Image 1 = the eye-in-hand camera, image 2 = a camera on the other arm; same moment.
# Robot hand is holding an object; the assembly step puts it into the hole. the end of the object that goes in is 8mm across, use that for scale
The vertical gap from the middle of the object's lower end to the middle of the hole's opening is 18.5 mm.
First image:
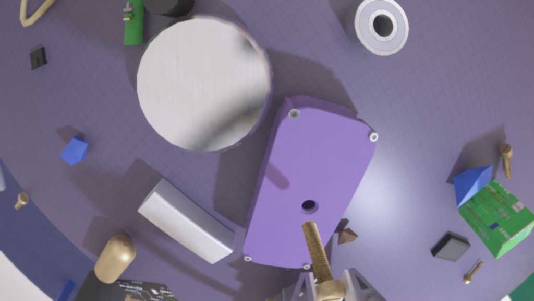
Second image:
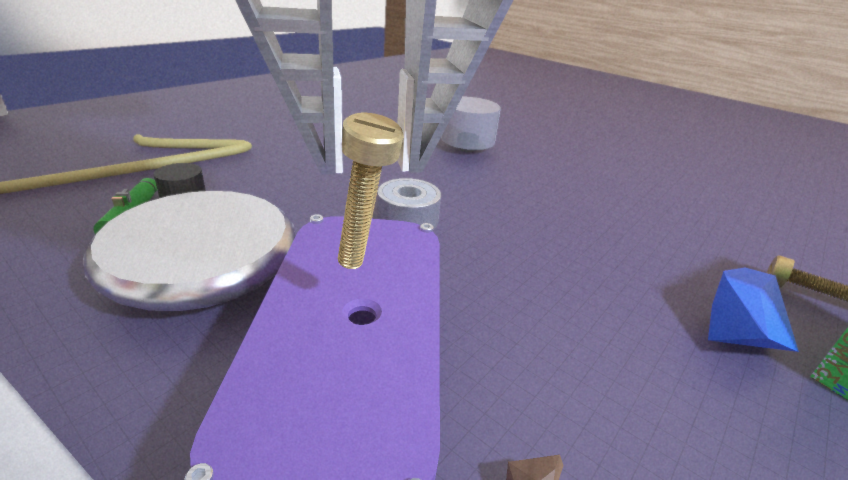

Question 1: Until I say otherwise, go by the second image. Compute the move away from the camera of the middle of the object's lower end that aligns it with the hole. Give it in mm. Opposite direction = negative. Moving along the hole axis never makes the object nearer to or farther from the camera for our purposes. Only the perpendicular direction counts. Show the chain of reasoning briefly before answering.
The second image: tip at (350, 260), hole at (362, 311)
The first image: tip at (308, 224), hole at (309, 207)
Let g be the gap along the axis, d the offset away from the second image's camera, and s the offset to the right in the second image
s ≈ -3.6 mm
In the second image it looks 15.4 mm out along the axis: 0.75 g + 0.66 d + 0.01 s = 15.4
In the first image it looks 9.4 mm out along the axis: 0.65 g - 0.71 d + 0.27 s = 9.4
Solving: g = 18.5 mm, d = 2.3 mm
So: -2.3
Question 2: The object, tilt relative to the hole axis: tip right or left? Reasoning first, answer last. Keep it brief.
Tip at (350, 260)
30 mm back along its center line: (364, 179)
If it were straight, that would be at (349, 171)
The difference has a component of 15.6 px right
At about 3.73 px/mm, that's 15.6 / 3.73 = 4.2 mm
Its rear end leans asin(4.2 / 30) = 8° that way, so its tip points left
So: left
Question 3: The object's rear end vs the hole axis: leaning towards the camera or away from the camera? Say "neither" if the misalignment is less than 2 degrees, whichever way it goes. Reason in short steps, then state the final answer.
If it were straight, the object would be seen about 55° from end-on
It's seen about 47° from end-on
Its rear end leans 55 - 47 = 8° towards the camera, so its tip points away from the camera
So: towards
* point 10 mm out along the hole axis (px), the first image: (311, 217)
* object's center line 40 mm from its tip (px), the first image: (327, 288)
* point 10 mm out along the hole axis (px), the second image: (362, 287)
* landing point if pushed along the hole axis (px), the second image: (350, 306)
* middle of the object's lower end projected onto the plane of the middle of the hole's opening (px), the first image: (304, 204)
